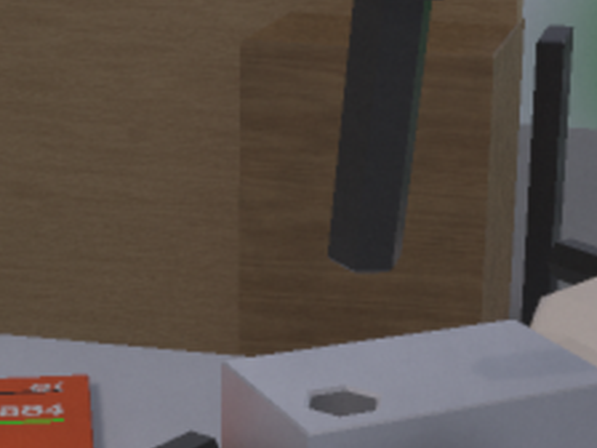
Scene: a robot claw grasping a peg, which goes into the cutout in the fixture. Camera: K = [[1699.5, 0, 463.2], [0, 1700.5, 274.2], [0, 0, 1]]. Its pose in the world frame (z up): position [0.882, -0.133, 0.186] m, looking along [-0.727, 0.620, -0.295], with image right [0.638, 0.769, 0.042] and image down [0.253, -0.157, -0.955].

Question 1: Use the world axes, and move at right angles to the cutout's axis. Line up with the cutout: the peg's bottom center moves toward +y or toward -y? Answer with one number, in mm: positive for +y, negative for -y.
-6
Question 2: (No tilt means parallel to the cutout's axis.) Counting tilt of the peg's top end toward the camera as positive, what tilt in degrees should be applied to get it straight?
-9°
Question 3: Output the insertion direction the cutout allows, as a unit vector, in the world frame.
[0.00, 0.00, -1.00]
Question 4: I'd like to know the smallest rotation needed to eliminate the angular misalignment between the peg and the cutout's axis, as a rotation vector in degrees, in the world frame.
[-2, -10, 0]
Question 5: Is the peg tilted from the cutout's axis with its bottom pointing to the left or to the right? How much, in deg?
4° left
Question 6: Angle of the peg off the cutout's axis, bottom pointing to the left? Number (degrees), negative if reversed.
4
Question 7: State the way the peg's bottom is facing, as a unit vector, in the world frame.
[-0.18, 0.04, -0.98]
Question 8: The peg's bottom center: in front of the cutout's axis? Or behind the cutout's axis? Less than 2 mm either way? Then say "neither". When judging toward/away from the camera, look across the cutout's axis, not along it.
Behind
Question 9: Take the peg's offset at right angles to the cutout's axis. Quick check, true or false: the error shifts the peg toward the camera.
False
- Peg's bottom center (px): [363, 260]
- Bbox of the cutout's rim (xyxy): [307, 387, 377, 414]
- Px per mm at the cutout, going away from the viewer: 1.7
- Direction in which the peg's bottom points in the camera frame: [-0.13, 0.89, 0.44]
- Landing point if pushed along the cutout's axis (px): [360, 392]
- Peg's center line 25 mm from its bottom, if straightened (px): [366, 145]
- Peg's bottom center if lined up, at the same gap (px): [346, 266]
